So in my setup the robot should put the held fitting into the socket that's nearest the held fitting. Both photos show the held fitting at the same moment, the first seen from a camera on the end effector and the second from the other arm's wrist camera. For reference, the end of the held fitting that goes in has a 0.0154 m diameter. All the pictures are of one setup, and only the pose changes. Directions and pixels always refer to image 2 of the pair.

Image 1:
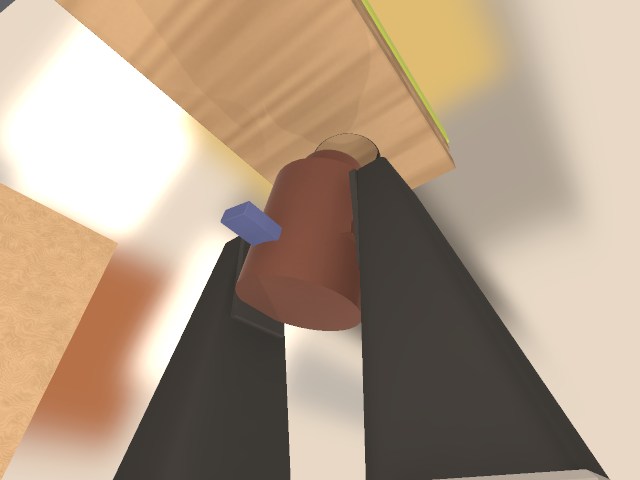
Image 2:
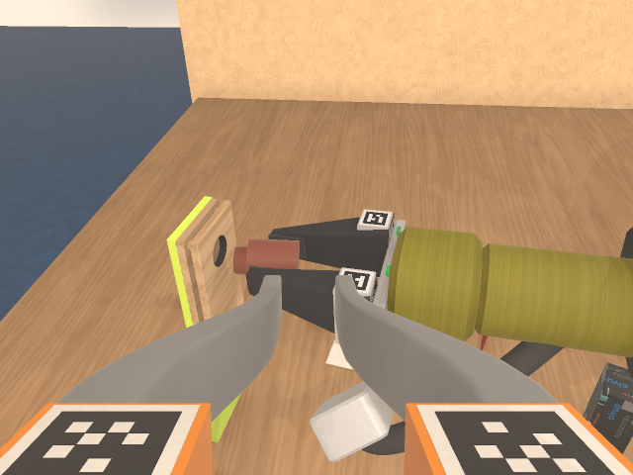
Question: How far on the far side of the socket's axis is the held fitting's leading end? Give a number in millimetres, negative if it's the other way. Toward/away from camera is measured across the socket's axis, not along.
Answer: 3.7

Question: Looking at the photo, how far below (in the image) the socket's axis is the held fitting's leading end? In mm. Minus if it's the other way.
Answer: 3.6

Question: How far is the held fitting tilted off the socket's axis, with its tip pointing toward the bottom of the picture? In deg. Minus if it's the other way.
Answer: 7
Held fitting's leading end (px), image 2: [235, 260]
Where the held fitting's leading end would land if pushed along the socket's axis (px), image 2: [221, 257]
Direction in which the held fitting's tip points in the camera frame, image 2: [-1.00, -0.04, 0.03]

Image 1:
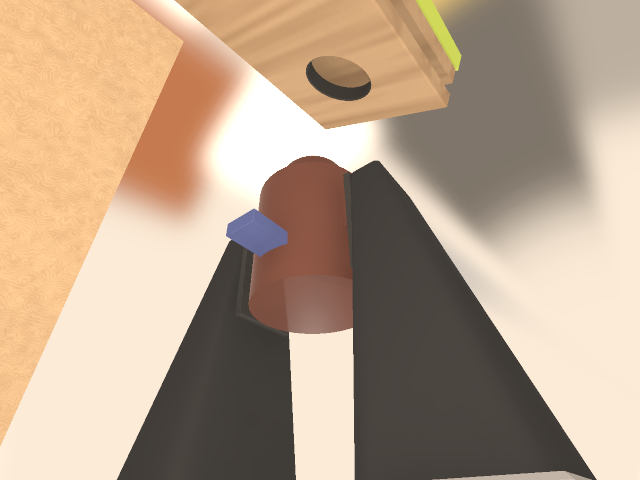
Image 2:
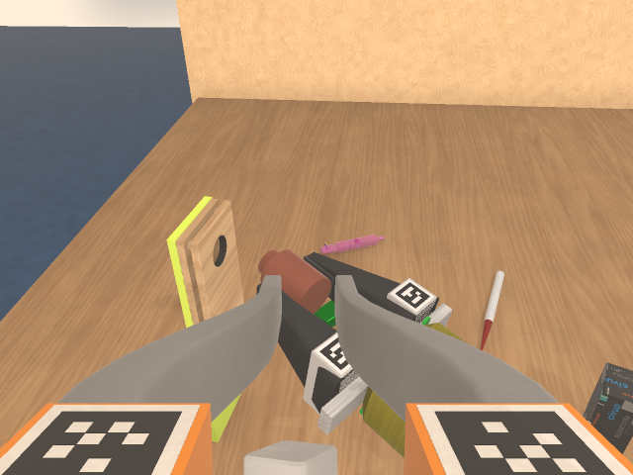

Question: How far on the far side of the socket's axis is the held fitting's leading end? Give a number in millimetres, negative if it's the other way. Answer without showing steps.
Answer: -1.2

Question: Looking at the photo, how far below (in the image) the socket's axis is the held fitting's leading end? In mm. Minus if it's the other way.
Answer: 1.6

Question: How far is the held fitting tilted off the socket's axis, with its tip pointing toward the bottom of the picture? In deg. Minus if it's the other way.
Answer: -25
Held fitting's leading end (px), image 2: [268, 261]
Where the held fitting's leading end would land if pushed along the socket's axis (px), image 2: [218, 253]
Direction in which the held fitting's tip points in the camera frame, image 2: [-0.70, -0.51, 0.49]

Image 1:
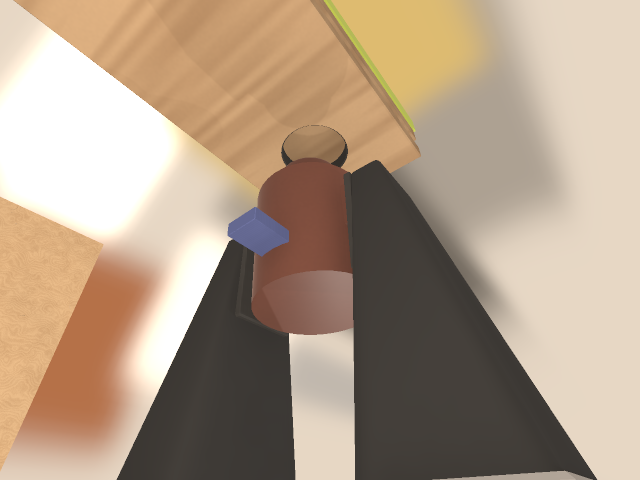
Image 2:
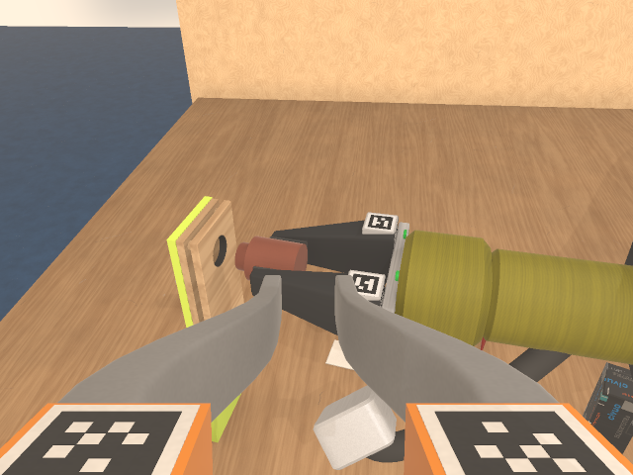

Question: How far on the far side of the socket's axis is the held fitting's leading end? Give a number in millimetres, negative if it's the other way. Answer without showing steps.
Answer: 1.7

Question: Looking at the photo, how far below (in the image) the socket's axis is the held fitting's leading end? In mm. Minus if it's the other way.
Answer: 0.9

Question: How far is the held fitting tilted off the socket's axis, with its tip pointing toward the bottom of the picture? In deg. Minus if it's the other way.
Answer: -1
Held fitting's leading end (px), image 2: [240, 255]
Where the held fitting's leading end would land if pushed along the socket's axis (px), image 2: [220, 252]
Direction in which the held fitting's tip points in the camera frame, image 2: [-0.95, -0.16, 0.26]

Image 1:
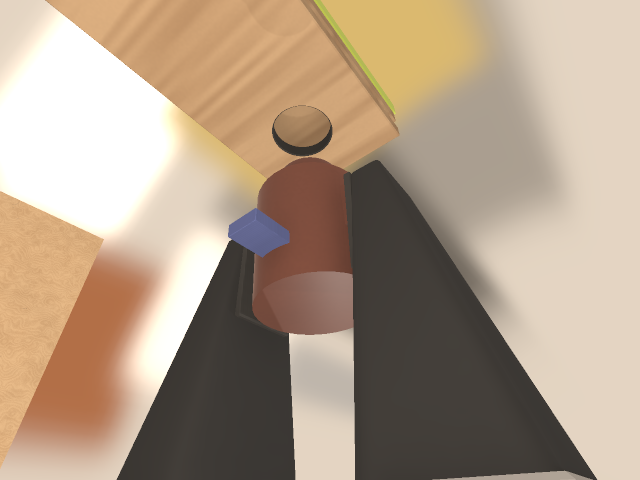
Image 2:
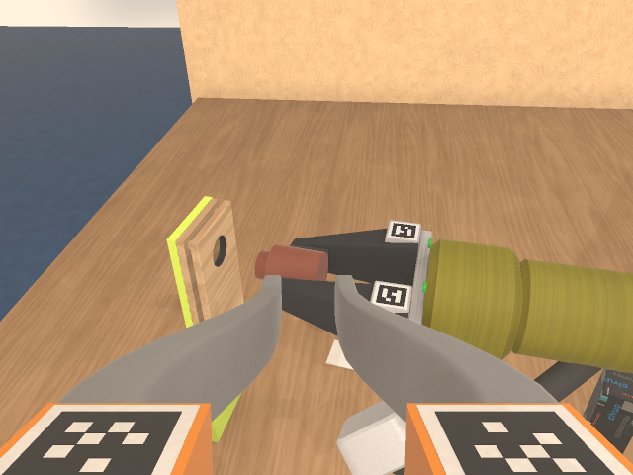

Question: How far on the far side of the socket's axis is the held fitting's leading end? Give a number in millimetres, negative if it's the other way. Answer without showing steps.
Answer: -1.3

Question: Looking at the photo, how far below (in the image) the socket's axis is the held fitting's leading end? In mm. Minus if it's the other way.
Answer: 3.8

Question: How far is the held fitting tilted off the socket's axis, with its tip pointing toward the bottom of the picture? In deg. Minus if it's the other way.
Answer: -1
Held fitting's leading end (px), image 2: [259, 264]
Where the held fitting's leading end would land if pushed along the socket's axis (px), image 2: [217, 257]
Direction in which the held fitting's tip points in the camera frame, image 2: [-0.95, -0.15, 0.27]

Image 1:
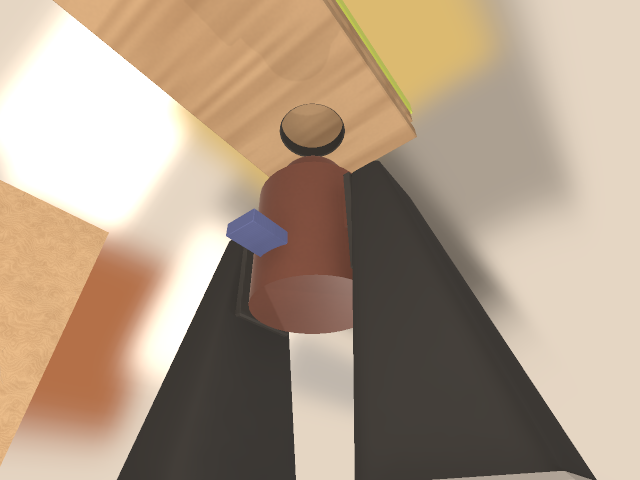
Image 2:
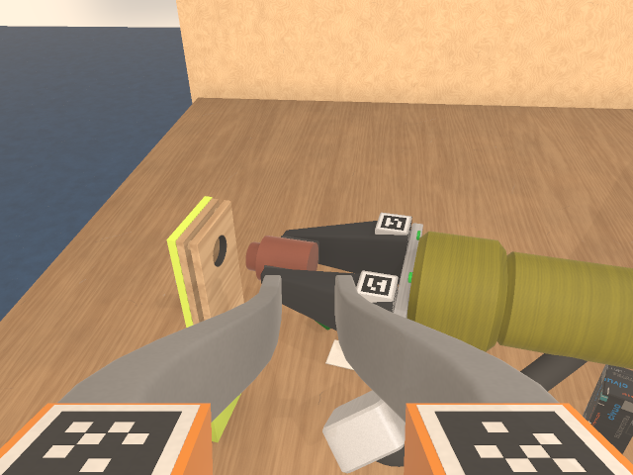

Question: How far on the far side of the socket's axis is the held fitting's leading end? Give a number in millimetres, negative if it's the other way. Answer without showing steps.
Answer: 0.0

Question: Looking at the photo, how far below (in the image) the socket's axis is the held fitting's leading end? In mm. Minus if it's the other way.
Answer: 0.0

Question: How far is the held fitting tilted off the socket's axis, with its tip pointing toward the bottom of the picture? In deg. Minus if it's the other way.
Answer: 0
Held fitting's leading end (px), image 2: [250, 255]
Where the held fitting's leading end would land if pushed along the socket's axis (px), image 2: [220, 250]
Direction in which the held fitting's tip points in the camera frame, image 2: [-0.96, -0.14, 0.24]
